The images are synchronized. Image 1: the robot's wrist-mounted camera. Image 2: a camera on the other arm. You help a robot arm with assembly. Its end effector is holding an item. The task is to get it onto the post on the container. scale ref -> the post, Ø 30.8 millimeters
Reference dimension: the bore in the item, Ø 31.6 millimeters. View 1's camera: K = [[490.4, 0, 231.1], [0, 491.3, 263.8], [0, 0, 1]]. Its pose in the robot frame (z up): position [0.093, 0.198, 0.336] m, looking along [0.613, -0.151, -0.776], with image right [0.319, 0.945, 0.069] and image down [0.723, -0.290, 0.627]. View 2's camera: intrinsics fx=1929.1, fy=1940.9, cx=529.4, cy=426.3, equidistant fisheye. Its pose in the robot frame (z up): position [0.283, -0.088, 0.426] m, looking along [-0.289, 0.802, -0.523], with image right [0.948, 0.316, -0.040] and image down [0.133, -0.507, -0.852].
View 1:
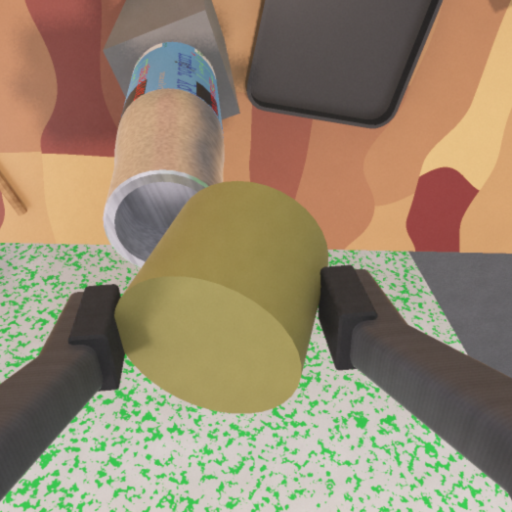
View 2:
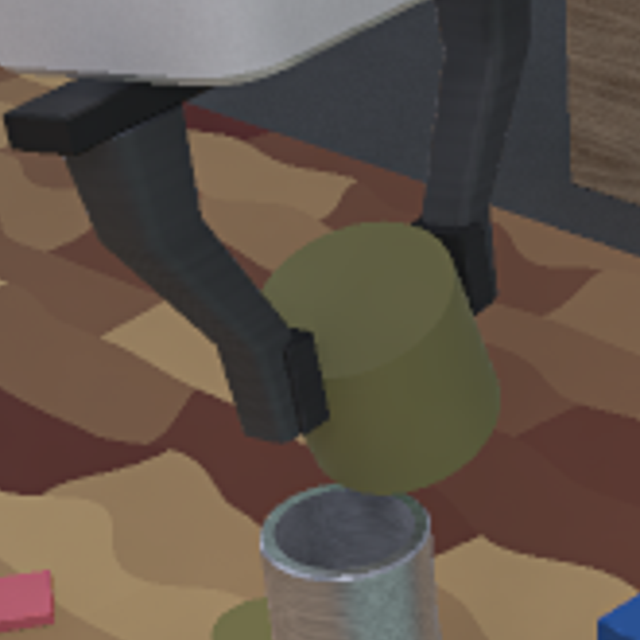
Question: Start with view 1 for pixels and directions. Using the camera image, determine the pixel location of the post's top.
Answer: (166, 226)
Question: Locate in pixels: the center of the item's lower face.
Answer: (249, 249)
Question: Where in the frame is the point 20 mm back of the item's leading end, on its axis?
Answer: (223, 309)
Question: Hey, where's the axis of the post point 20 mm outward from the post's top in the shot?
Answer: (162, 278)
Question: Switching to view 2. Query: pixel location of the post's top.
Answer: (344, 527)
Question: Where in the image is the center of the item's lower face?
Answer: (405, 416)
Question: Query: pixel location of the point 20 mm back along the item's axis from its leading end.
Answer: (372, 342)
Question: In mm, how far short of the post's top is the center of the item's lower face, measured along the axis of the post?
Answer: 12.6 mm
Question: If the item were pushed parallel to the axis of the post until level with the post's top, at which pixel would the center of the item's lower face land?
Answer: (410, 474)
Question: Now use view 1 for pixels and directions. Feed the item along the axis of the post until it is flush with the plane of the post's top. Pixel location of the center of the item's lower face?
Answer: (244, 219)
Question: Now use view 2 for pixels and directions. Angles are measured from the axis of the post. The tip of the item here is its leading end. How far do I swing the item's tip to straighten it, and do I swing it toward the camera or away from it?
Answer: 16°, toward the camera
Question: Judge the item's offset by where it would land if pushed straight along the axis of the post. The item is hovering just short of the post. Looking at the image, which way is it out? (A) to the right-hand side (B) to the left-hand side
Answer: A
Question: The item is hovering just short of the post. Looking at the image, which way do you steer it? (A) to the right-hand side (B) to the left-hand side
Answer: B
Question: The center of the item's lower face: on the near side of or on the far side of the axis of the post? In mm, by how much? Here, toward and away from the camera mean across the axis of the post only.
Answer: 15.1 mm to the far side
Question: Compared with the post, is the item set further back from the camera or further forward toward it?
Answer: Further back
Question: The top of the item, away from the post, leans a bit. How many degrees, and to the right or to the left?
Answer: 14° to the left
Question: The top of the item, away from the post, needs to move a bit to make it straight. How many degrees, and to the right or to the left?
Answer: 14° to the right
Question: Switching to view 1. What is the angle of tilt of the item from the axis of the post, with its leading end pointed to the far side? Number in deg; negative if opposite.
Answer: -1
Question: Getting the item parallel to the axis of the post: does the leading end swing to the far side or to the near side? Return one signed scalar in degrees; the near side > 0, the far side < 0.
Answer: -1
